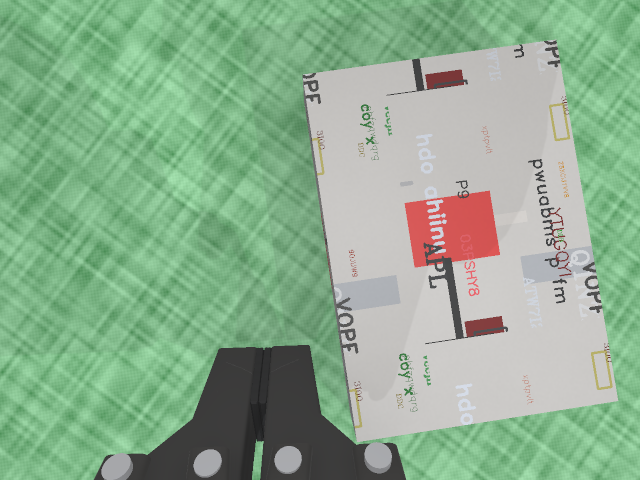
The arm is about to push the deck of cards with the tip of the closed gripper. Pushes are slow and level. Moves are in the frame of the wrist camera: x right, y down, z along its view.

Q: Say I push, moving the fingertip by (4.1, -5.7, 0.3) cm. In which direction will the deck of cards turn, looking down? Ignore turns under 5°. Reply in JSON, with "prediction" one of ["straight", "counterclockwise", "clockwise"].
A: {"prediction": "clockwise"}

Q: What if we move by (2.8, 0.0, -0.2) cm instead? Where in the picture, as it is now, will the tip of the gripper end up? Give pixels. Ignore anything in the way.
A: (385, 369)
